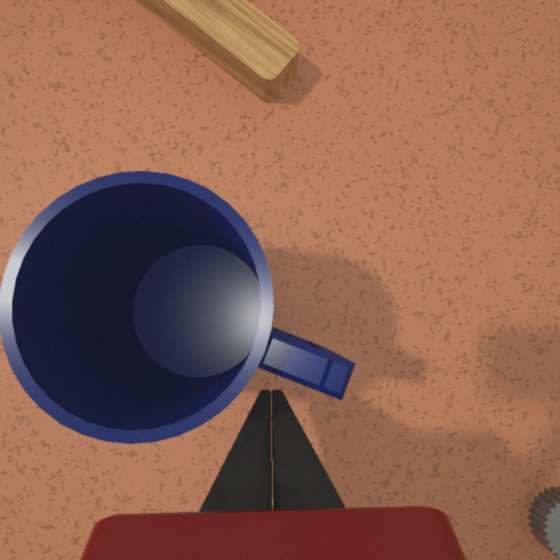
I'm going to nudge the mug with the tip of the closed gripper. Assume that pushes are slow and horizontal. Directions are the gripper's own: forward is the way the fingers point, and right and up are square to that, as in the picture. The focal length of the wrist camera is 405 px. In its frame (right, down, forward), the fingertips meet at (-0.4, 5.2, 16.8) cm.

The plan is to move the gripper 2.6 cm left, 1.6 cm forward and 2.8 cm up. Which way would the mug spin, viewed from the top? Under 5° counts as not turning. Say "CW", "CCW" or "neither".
neither

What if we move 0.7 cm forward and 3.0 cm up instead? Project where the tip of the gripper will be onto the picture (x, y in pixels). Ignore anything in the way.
(270, 334)

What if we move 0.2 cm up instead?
(271, 400)

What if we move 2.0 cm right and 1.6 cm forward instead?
(314, 379)

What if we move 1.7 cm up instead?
(270, 371)
